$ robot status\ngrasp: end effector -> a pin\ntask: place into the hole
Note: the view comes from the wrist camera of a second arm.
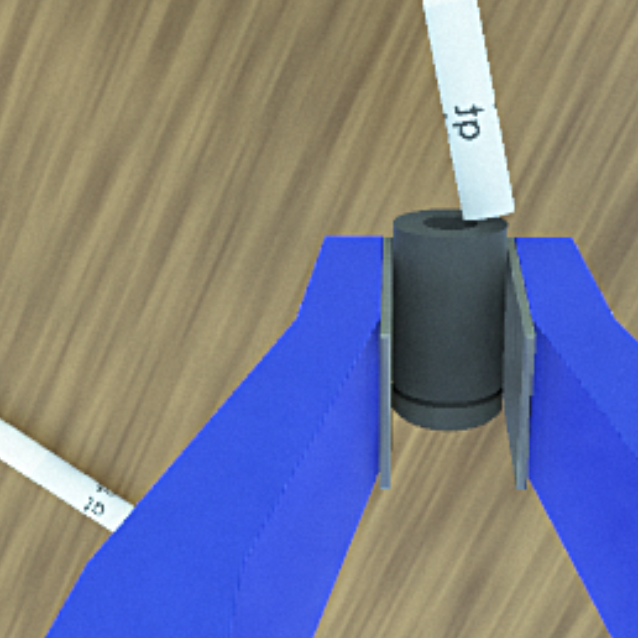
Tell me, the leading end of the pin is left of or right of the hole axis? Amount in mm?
Right, 6 mm

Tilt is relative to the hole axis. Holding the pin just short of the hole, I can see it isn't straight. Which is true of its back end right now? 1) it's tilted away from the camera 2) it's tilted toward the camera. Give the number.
1

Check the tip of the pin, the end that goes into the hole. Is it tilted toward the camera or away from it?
Toward the camera

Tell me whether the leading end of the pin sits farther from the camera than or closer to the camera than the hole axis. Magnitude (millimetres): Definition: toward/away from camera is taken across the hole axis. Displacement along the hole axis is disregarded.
Farther, 1 mm

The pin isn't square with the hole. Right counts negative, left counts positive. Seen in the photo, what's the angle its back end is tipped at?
12°

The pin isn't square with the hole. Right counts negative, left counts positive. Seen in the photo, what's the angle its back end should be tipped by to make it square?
-12°

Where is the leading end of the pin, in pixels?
(489, 214)

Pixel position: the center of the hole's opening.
(450, 222)

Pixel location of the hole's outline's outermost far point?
(450, 215)

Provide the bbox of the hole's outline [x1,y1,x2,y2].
[422, 215, 478, 229]

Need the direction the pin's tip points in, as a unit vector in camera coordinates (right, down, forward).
[0.19, 0.98, 0.11]

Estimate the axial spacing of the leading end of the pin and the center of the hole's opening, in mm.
1 mm

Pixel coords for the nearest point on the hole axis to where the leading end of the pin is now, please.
(450, 215)

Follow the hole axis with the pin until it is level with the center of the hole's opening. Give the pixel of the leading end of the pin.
(488, 221)

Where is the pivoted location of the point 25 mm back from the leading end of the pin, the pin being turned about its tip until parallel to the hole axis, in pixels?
(493, 38)

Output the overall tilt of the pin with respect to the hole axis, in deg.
14 degrees
